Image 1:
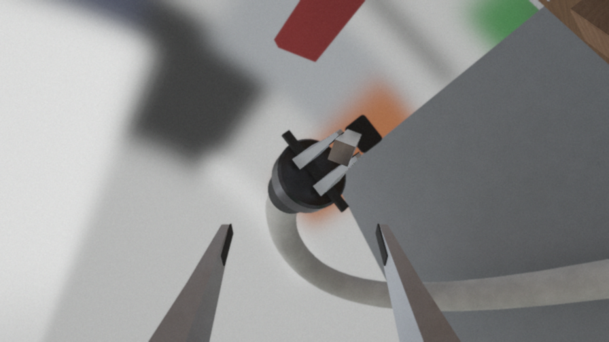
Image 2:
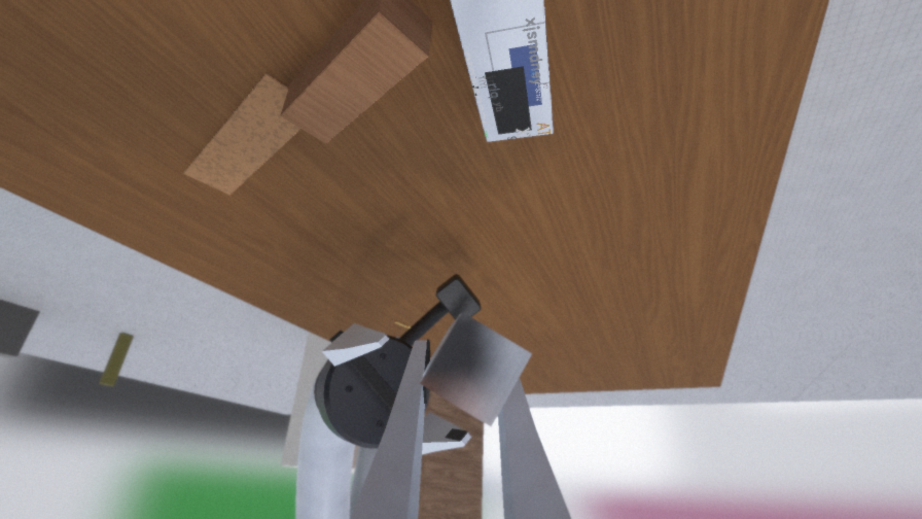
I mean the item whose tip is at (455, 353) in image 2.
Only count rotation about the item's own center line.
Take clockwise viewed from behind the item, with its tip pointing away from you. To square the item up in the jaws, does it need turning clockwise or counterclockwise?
counterclockwise
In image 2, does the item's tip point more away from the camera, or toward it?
away
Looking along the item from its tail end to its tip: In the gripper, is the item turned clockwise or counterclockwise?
clockwise
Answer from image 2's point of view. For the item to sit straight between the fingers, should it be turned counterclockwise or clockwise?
counterclockwise
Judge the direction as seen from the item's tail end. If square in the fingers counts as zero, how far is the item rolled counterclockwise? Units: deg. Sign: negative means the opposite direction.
-31
